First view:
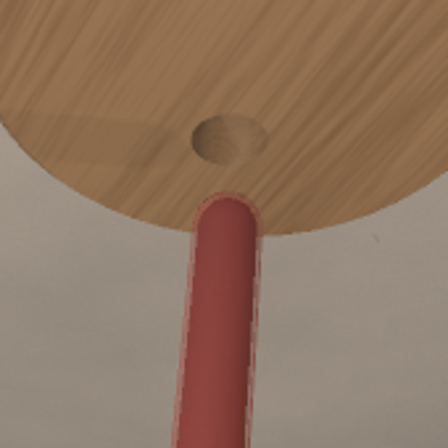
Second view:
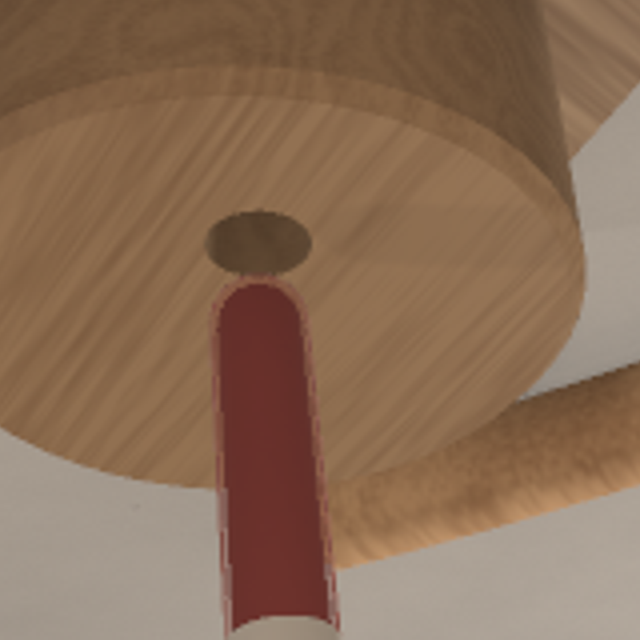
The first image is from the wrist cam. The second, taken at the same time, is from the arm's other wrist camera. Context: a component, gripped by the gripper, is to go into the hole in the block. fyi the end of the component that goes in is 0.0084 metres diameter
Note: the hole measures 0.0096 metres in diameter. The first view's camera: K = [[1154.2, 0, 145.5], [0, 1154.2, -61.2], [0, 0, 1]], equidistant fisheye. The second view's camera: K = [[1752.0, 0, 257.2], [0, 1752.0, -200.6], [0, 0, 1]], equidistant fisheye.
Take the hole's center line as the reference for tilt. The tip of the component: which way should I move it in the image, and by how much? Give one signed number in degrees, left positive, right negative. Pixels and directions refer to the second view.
-3.1°
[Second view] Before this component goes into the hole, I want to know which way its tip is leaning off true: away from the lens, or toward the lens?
Away from the lens
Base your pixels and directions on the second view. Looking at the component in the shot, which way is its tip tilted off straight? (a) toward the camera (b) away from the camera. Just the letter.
b
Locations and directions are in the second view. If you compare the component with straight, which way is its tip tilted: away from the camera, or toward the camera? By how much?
Away from the camera, 5.0 degrees
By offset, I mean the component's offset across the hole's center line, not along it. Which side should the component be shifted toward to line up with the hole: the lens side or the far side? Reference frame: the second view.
the far side
